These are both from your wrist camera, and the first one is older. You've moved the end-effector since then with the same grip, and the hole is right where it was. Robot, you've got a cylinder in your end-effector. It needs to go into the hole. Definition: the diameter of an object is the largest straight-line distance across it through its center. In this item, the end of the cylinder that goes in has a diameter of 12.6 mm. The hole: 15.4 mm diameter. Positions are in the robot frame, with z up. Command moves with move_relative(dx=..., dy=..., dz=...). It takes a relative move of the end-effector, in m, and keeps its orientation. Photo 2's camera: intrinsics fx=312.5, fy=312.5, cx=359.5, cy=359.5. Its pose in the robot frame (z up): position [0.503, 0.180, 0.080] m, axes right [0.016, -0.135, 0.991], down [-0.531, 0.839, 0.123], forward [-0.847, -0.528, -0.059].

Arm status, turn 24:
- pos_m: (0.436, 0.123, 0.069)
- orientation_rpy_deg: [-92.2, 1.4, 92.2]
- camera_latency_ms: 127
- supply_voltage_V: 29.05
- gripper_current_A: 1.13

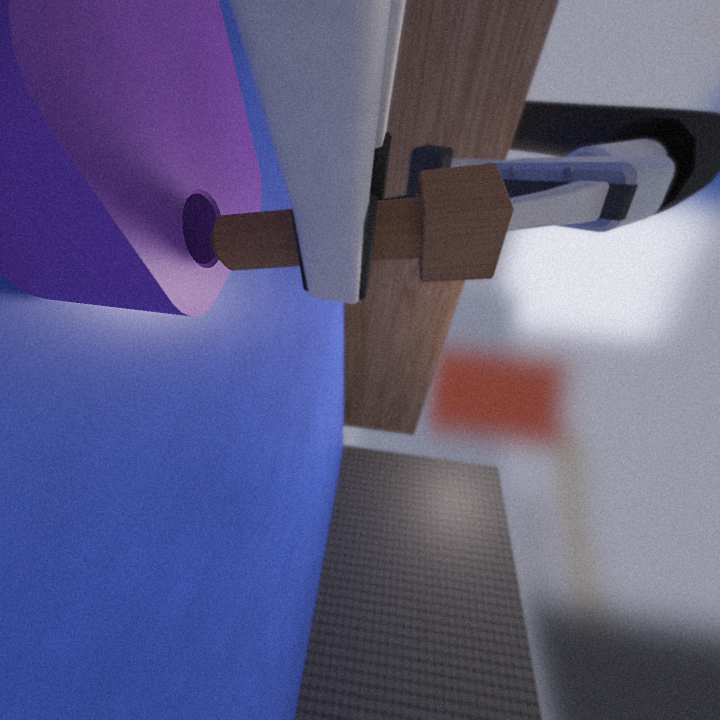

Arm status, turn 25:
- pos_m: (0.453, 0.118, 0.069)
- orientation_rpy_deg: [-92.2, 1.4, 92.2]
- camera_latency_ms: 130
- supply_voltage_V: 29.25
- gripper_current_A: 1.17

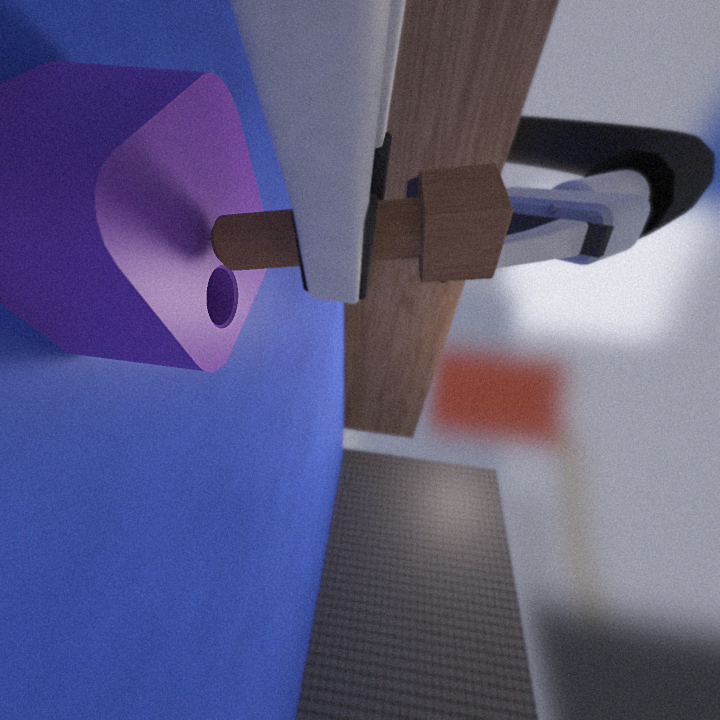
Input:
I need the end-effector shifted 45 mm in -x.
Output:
move_relative(dx=-0.045, dy=0.000, dz=0.000)

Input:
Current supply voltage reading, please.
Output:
29.25 V

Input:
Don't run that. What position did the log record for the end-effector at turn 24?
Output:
(0.436, 0.123, 0.069)
